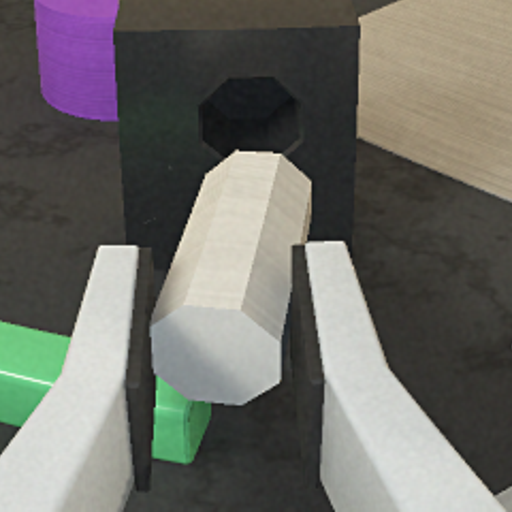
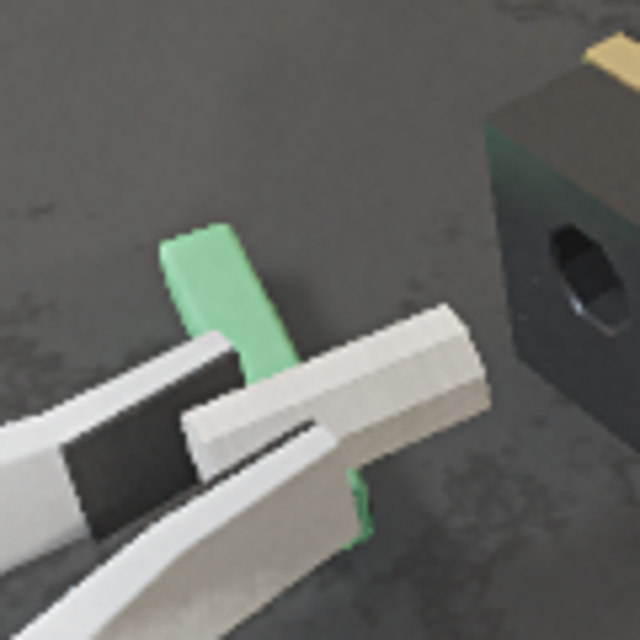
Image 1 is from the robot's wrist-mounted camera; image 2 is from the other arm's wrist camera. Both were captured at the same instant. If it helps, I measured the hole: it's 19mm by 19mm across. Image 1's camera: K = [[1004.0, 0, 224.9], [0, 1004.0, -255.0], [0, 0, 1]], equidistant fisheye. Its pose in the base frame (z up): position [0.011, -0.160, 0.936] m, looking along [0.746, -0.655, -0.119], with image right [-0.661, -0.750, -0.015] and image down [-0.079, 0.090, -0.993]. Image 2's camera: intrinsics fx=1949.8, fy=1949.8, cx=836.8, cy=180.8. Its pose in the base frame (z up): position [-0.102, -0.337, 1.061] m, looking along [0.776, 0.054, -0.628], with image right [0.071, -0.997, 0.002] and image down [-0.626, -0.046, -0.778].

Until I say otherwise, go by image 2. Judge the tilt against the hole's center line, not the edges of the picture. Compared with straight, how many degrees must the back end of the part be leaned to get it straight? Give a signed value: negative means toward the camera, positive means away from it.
-7°
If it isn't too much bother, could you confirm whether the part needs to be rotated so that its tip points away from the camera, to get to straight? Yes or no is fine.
Yes
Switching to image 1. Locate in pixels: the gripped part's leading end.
(258, 196)
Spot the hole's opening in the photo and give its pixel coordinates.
(251, 124)
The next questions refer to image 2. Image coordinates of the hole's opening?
(588, 279)
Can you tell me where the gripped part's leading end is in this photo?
(462, 358)
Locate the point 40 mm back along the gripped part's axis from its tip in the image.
(223, 461)
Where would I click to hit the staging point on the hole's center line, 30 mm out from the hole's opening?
(444, 368)
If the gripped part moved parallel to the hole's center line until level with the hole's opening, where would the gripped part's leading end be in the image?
(589, 280)
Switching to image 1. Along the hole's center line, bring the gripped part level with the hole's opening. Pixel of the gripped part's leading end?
(252, 124)
